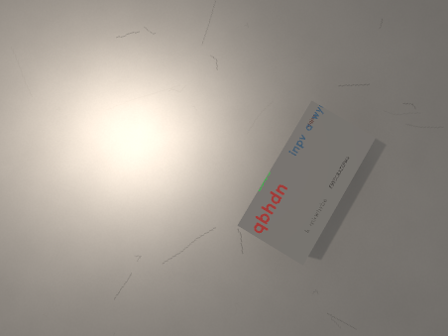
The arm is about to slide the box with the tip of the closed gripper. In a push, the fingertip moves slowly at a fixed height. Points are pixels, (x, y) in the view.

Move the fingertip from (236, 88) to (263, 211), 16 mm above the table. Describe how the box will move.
It slides, and turns counterclockwise by about 20° (seen from above).

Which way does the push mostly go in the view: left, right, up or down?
down
